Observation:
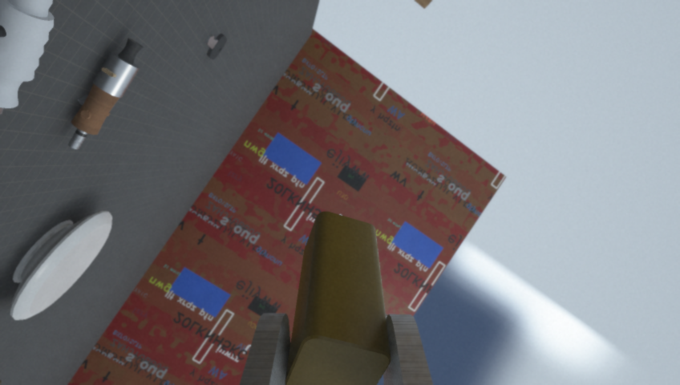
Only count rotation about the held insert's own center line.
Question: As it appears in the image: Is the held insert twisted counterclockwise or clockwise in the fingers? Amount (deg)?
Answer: clockwise, 18°
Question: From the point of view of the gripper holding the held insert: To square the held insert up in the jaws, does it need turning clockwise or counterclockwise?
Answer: counterclockwise
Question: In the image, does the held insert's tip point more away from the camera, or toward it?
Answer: away
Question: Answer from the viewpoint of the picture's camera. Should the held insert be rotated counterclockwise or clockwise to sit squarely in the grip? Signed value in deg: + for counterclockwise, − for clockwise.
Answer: 18
